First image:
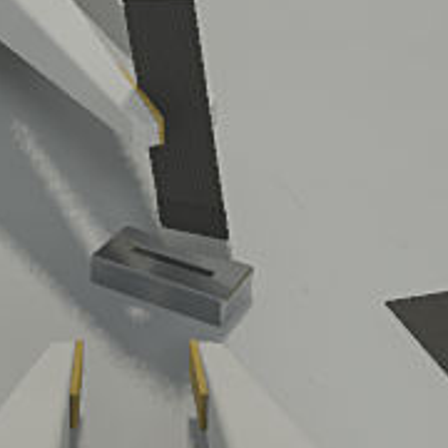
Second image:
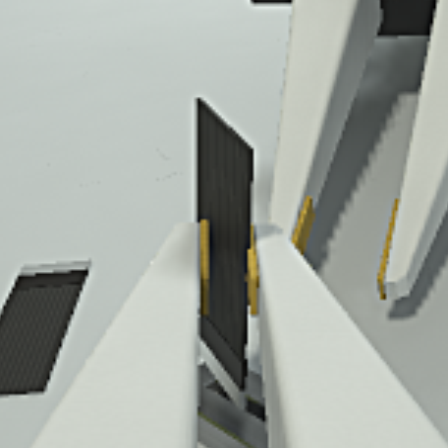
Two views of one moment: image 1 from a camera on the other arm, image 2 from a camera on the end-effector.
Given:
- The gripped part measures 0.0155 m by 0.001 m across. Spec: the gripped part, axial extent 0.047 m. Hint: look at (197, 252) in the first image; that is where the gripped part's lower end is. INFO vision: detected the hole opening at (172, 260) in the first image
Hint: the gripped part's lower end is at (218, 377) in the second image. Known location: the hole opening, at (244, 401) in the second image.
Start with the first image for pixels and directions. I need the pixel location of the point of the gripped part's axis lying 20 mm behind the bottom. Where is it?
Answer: (181, 150)

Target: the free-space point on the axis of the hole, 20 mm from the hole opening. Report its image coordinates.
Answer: (177, 165)

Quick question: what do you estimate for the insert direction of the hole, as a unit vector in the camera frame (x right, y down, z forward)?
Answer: [-0.03, 0.85, 0.52]

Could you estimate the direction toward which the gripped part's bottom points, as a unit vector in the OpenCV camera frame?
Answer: [0.17, 0.90, 0.40]

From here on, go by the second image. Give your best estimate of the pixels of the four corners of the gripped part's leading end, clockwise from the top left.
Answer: (194, 347), (199, 345), (245, 408), (240, 410)

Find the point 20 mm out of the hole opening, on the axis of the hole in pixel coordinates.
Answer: (228, 290)

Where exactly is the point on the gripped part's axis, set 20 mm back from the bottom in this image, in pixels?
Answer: (220, 279)

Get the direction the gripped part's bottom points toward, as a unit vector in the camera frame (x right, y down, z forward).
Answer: [-0.02, 0.86, 0.50]

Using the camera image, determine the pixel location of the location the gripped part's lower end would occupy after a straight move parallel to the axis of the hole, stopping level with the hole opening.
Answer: (221, 392)

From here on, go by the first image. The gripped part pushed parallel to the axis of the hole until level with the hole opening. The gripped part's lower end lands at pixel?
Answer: (196, 265)

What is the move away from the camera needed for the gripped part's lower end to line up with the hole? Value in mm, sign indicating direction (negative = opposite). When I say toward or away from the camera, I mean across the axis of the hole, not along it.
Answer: +1.3

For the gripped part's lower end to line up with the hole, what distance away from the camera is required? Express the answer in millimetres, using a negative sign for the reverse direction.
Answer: +1.3

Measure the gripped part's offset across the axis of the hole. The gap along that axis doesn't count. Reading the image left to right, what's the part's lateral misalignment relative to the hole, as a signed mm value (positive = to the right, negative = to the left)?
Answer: +4.6 mm

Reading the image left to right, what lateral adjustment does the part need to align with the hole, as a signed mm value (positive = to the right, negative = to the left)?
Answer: -4.6 mm

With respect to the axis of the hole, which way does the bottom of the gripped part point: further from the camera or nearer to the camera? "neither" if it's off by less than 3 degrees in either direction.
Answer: nearer

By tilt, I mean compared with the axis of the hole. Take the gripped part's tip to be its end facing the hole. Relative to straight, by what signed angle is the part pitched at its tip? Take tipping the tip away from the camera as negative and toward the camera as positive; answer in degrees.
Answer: +6°

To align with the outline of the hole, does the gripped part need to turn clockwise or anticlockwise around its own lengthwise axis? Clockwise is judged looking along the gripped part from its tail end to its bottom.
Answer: anticlockwise

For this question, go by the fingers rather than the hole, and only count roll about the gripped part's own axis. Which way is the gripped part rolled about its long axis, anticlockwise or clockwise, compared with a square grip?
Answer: anticlockwise

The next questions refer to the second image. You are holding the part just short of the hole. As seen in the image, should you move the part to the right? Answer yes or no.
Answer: Yes

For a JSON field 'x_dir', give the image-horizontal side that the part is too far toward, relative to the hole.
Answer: left

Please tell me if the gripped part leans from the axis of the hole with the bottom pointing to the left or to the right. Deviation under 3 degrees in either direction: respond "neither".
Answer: left

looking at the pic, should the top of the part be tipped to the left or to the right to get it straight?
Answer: left

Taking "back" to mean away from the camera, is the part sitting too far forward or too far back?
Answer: too far back

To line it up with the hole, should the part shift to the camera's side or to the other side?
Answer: the camera's side
